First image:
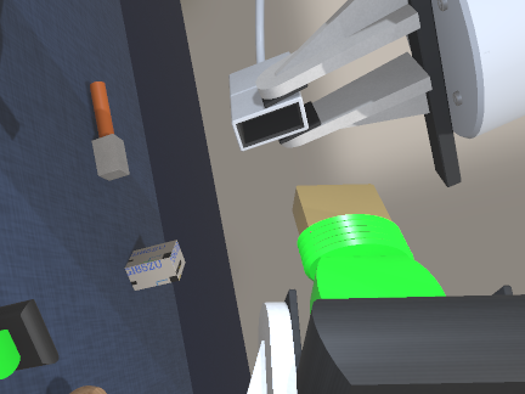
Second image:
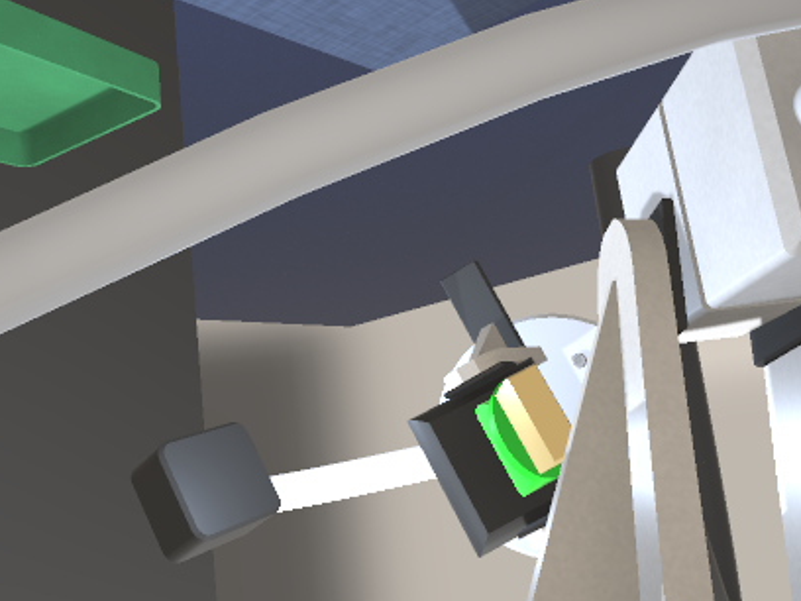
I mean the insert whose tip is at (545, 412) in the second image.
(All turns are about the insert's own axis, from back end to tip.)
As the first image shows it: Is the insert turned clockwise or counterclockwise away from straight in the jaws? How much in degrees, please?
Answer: 1 deg clockwise
